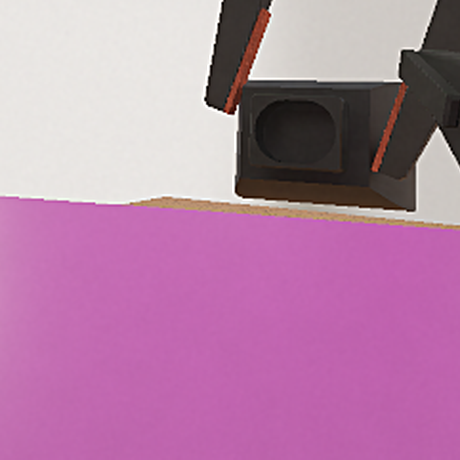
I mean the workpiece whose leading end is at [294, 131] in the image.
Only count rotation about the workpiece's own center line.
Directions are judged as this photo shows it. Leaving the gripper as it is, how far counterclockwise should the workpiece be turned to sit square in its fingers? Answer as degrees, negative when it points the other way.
-18
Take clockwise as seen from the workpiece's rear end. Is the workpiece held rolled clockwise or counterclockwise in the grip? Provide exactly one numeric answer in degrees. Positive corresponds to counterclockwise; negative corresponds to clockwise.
-18
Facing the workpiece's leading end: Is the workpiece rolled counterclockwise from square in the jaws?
Yes
